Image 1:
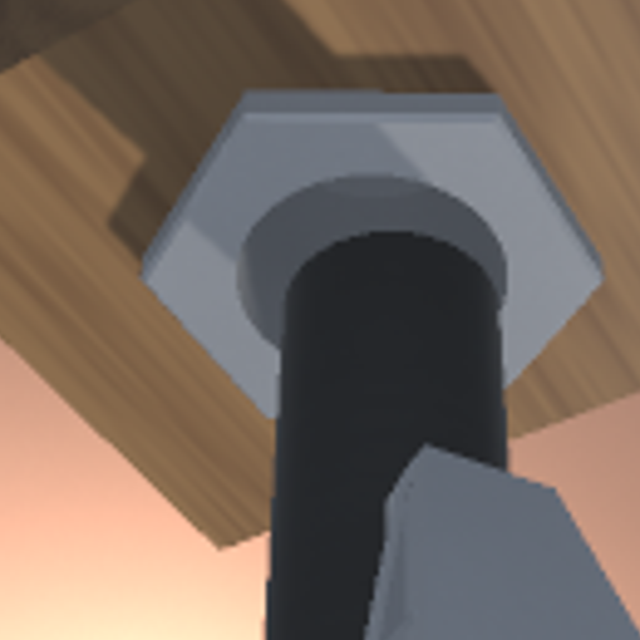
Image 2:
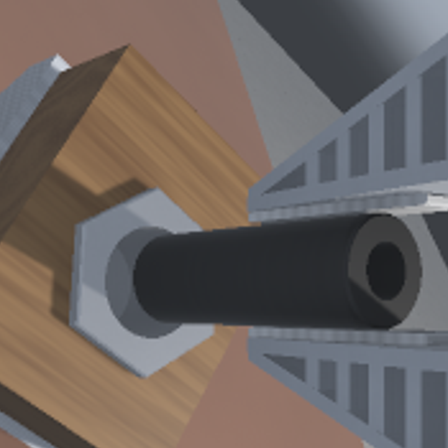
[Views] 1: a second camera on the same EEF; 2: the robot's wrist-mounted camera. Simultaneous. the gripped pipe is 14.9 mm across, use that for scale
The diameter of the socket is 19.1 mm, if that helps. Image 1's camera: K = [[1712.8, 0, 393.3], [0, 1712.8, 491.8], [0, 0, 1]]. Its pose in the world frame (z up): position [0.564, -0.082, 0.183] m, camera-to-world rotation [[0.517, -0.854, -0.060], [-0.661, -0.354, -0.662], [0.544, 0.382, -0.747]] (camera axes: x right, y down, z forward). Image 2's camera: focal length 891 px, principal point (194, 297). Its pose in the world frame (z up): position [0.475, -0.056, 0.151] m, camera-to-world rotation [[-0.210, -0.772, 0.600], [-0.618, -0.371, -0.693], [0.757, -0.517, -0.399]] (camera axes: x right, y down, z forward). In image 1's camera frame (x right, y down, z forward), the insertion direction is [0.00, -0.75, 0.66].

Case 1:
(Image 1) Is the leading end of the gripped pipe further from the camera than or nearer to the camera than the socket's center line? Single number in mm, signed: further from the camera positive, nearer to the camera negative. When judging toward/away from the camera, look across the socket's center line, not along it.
0.1
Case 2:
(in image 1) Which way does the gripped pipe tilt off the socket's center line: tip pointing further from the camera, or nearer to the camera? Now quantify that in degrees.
0 deg
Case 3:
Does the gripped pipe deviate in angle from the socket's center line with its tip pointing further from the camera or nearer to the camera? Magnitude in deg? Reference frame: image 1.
0 deg
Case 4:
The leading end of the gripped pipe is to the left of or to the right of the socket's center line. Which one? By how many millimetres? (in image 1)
1.4 mm right
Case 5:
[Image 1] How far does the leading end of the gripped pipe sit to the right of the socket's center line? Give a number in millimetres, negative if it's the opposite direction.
1.4
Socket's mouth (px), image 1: (372, 282)
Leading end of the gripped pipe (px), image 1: (391, 315)
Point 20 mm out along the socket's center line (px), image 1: (369, 498)
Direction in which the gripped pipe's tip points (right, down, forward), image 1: [0.00, -0.75, 0.66]
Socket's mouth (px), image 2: (153, 282)
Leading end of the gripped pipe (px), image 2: (170, 279)
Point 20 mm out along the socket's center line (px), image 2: (229, 280)
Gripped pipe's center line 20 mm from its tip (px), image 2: (249, 276)
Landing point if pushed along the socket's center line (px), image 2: (159, 279)
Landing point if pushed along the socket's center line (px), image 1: (391, 283)
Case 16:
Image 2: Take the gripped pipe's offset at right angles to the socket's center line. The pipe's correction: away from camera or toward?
Toward the camera.
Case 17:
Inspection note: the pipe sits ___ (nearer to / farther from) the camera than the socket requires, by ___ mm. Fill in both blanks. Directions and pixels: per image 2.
Farther from, 1.3 mm
